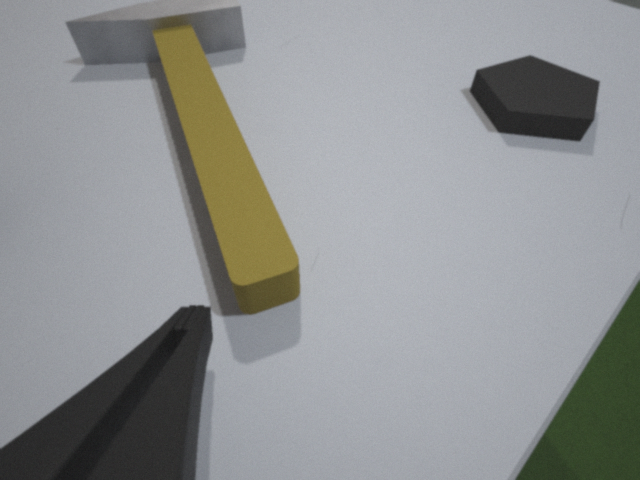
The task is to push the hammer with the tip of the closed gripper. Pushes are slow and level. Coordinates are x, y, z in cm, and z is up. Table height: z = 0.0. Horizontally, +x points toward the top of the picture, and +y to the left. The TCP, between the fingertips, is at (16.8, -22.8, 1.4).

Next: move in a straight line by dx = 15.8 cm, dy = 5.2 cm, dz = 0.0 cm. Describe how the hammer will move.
It slides along with almost no turn.

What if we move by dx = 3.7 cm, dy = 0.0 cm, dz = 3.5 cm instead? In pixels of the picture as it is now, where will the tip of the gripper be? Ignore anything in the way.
(196, 169)
